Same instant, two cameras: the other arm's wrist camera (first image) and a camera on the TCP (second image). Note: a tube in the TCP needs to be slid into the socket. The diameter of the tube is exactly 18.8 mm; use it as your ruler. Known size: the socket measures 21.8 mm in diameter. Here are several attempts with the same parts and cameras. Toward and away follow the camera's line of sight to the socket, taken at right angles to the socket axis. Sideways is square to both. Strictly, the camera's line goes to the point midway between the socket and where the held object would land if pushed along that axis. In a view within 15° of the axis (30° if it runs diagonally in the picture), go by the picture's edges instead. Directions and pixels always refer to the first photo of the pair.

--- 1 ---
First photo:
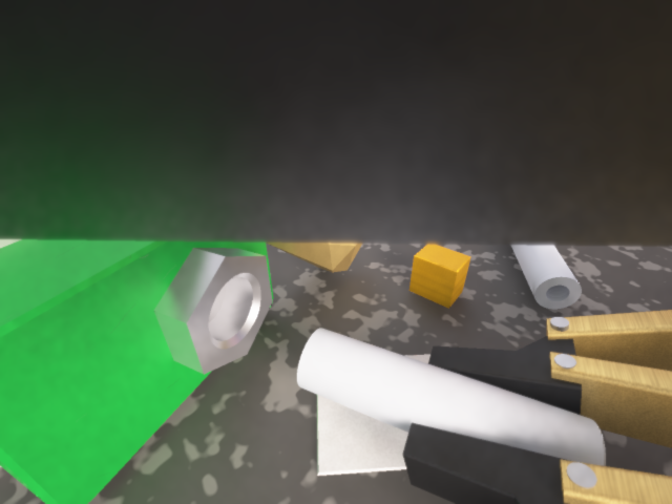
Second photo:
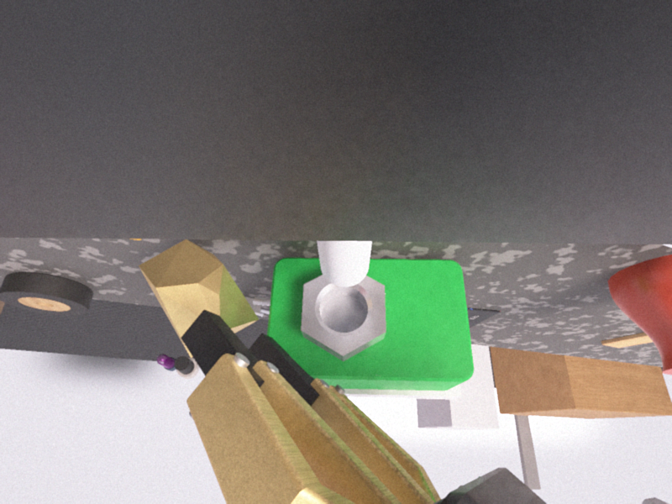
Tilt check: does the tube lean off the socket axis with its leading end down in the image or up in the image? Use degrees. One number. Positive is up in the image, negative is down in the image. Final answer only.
0
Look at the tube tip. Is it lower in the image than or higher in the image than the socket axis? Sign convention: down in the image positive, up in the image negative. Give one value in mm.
5.6
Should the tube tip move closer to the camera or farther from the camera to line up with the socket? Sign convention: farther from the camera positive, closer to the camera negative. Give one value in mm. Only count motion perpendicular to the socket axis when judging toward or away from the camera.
-6.7
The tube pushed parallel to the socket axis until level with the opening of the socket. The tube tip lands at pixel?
(240, 330)
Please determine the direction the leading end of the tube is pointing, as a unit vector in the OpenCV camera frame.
[-0.91, -0.22, 0.36]

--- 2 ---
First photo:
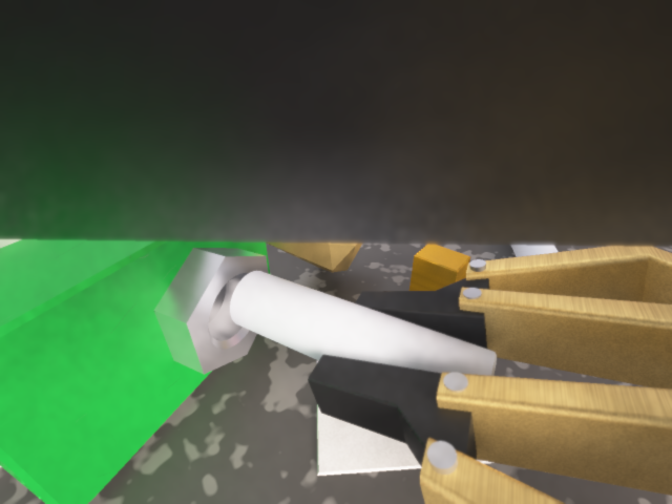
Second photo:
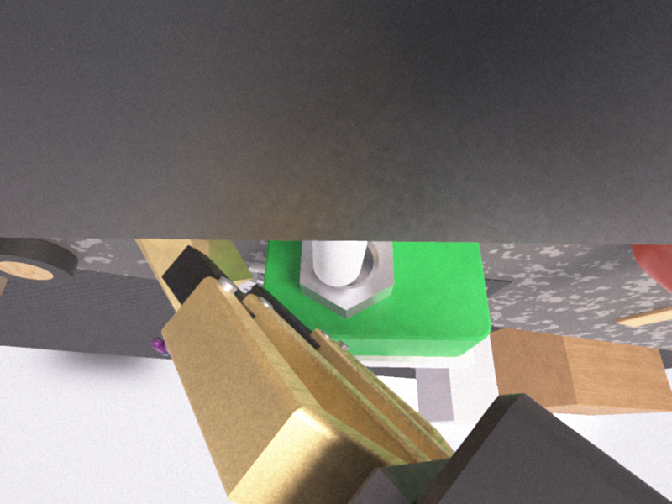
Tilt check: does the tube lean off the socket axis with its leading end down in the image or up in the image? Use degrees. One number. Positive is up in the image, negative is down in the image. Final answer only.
3
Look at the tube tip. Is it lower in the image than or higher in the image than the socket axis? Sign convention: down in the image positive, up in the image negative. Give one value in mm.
-5.3
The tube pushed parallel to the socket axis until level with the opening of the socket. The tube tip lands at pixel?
(242, 295)
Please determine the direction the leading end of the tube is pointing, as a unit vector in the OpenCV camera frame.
[-0.88, -0.25, 0.41]

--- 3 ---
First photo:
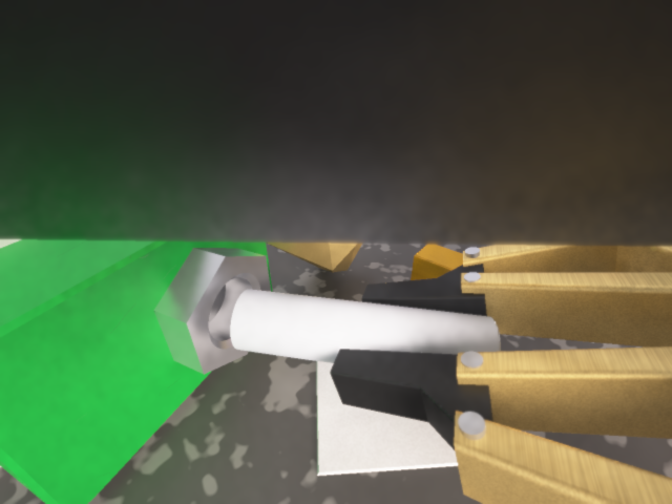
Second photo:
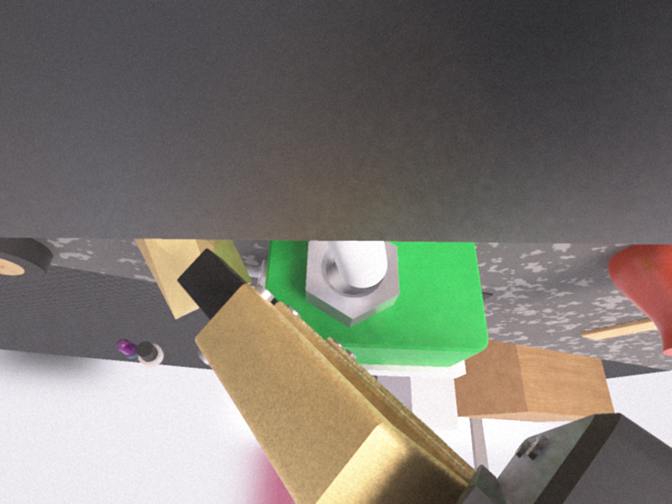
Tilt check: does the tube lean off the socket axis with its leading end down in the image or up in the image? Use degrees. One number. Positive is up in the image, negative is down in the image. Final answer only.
-11
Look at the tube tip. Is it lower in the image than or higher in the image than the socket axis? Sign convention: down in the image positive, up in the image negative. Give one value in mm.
1.7
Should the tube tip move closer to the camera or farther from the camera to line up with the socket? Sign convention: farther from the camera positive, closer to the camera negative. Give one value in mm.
3.0
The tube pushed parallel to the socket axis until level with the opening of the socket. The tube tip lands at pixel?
(230, 313)
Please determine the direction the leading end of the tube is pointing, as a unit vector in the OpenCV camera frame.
[-0.98, -0.09, 0.16]

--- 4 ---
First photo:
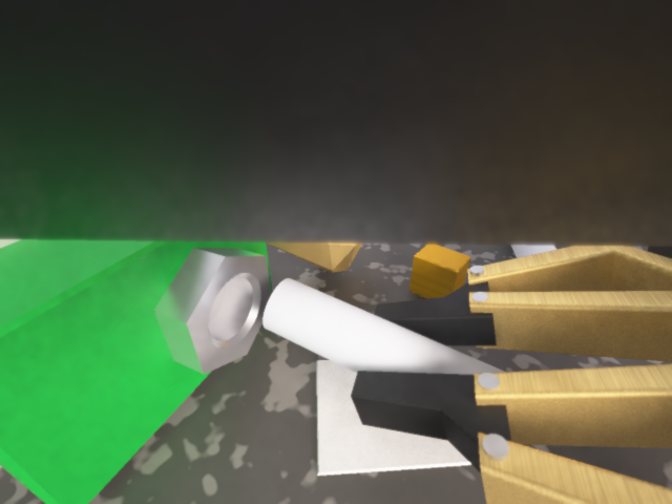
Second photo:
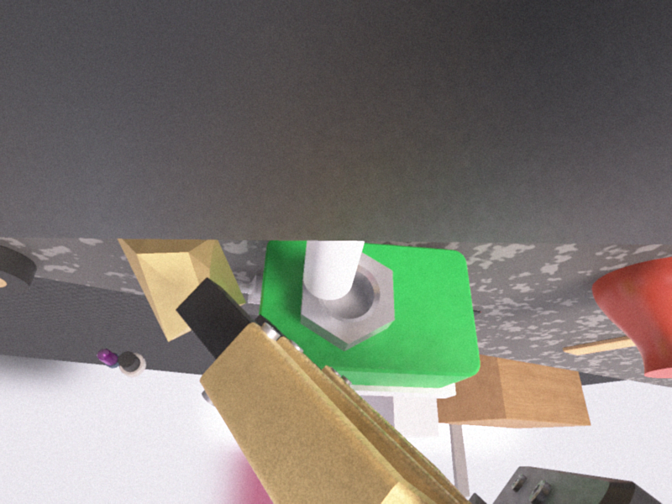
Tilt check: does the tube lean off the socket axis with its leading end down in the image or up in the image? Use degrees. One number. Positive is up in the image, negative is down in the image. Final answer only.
6
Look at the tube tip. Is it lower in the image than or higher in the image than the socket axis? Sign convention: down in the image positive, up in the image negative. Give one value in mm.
-6.6
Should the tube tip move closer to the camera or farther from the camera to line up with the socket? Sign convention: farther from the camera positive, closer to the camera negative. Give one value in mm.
-7.0
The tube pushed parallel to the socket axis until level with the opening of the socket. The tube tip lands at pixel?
(255, 295)
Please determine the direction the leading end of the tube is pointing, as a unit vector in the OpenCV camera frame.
[-0.90, -0.35, 0.26]

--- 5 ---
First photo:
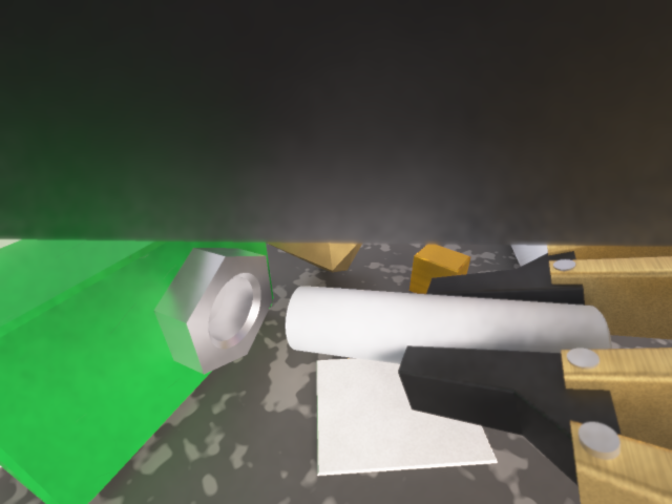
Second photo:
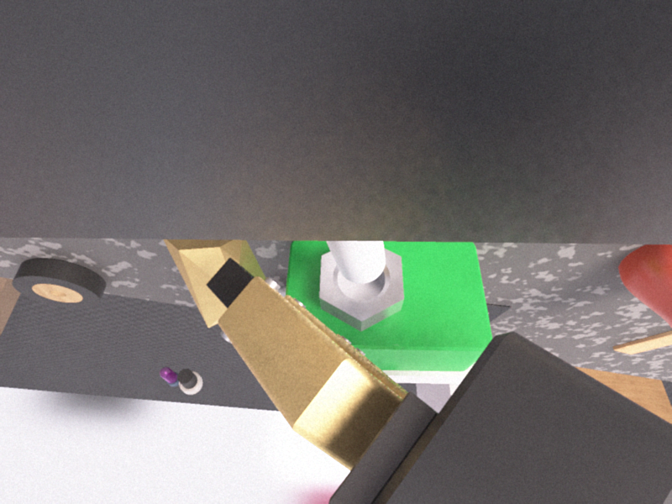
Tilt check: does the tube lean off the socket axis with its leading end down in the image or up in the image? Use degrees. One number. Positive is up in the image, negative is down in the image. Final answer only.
-11
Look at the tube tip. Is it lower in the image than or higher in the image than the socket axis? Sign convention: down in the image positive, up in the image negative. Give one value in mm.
-4.3
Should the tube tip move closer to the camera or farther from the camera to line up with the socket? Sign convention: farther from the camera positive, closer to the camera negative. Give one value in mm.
3.6
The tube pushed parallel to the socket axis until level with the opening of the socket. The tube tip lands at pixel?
(236, 295)
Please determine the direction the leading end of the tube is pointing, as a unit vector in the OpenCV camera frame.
[-0.95, -0.03, 0.32]
